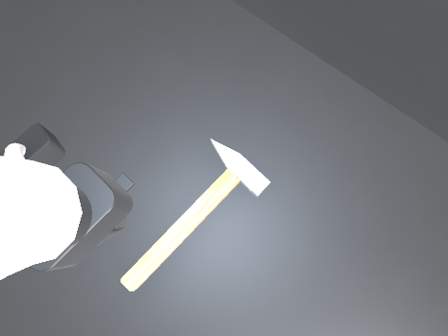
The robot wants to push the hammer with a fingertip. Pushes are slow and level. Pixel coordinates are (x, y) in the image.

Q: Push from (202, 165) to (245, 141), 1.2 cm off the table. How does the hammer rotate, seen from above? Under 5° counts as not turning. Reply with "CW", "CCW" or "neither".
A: CW
